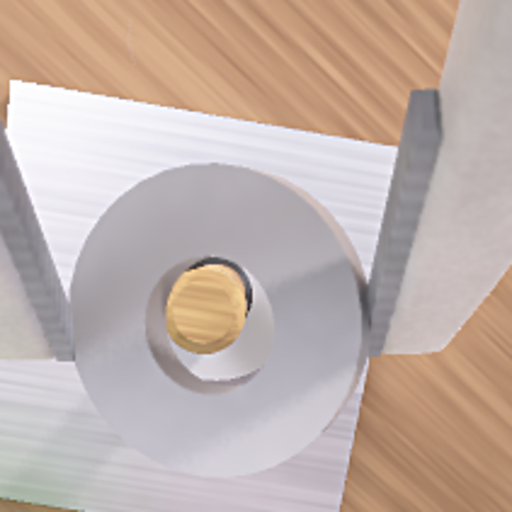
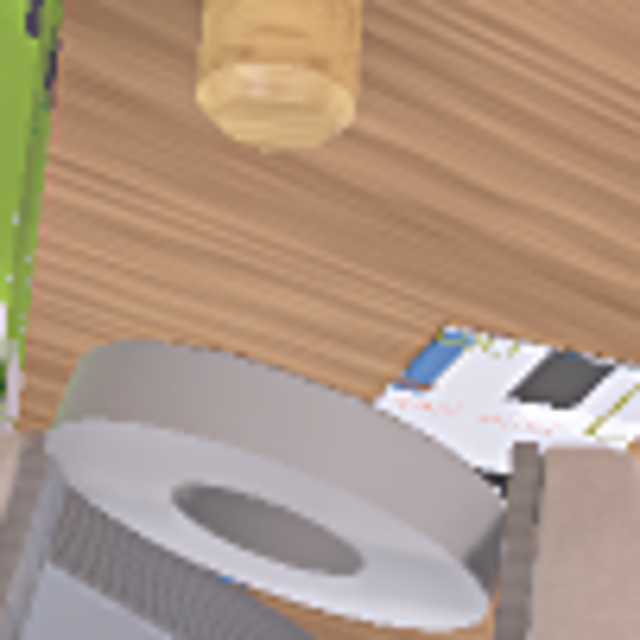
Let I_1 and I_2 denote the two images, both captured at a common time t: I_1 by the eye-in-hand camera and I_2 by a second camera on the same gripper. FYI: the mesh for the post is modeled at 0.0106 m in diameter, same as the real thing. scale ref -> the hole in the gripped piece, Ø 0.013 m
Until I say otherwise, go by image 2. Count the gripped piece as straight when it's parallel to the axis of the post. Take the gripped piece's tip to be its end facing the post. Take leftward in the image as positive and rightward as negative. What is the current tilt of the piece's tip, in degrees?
-16°
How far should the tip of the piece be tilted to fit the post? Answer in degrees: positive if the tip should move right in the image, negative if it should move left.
-16°
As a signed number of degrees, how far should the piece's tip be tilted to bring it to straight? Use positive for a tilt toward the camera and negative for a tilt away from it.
-4°
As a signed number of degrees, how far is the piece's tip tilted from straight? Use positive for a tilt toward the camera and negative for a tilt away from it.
+4°
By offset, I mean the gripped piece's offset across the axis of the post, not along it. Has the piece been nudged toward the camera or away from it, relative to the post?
Toward it
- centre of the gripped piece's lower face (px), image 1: (226, 321)
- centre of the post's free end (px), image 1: (203, 312)
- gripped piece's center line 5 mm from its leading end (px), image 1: (210, 326)
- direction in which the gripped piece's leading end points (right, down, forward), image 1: [0.30, -0.27, 0.92]
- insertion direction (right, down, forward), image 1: [0.01, -0.25, 0.97]
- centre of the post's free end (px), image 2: (274, 124)
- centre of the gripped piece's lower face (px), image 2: (298, 451)
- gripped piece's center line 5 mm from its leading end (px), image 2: (270, 522)
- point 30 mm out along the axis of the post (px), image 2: (240, 550)
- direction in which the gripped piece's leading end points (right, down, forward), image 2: [0.31, -0.90, 0.30]
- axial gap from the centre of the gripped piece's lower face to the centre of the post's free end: 23.5 mm
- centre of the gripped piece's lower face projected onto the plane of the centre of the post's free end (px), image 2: (323, 122)
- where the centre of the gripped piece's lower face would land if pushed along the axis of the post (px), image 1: (229, 308)
